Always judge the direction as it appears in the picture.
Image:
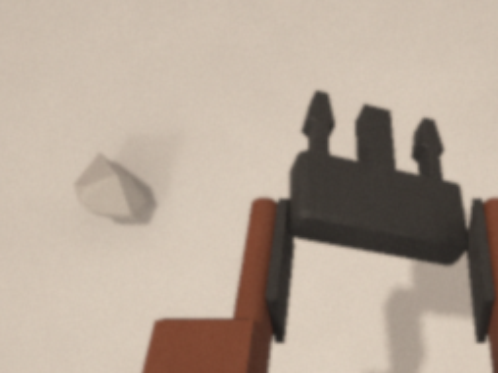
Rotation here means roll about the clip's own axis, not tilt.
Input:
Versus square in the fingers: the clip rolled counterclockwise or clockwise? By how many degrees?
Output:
clockwise, 22 degrees
